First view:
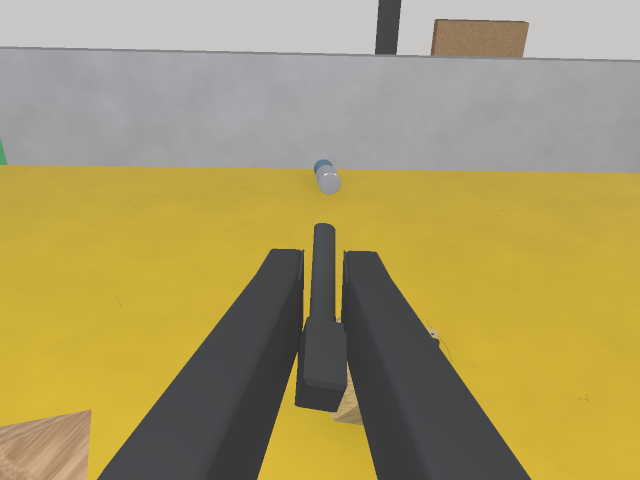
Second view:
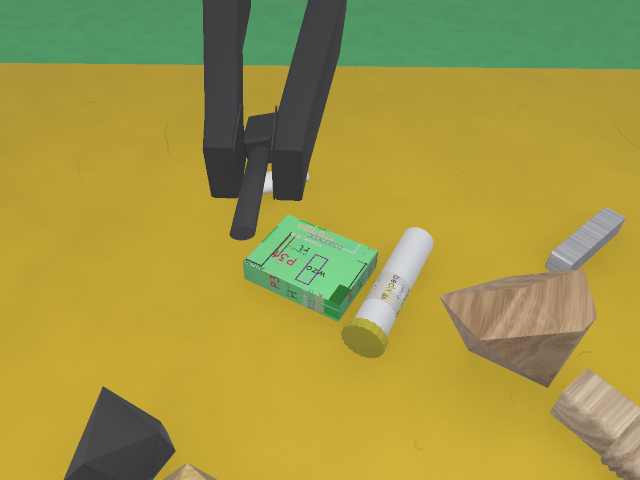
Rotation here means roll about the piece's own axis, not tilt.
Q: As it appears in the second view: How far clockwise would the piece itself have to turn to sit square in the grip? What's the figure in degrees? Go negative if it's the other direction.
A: 12
